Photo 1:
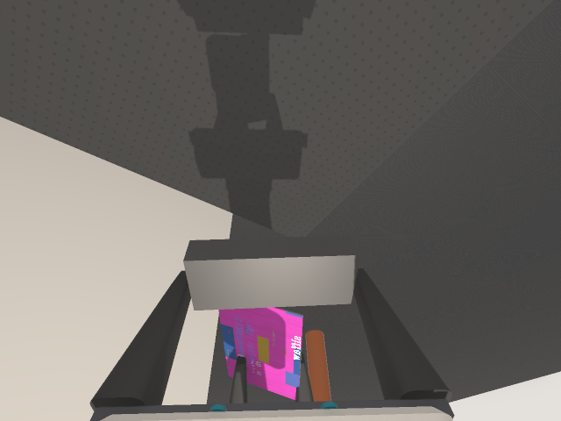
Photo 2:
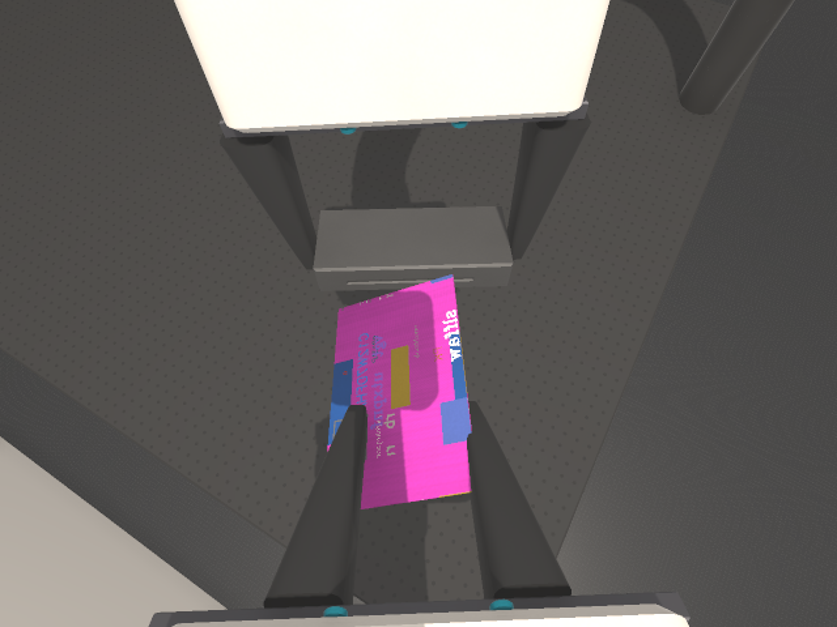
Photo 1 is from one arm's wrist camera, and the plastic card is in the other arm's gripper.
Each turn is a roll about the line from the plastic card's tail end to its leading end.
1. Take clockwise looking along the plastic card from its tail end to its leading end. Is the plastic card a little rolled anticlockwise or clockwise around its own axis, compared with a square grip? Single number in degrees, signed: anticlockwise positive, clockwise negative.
23
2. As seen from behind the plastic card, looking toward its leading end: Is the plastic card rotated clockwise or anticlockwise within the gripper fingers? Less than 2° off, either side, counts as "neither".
Anticlockwise
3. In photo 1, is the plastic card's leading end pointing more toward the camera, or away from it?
Toward
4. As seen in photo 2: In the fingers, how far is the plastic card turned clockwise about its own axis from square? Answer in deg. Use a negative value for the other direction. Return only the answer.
-23
